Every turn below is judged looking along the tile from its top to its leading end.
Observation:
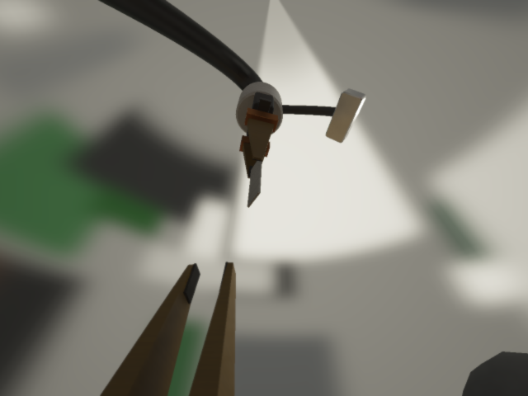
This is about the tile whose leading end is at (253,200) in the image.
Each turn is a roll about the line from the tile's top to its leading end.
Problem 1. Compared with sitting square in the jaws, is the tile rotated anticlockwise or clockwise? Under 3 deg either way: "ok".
Anticlockwise
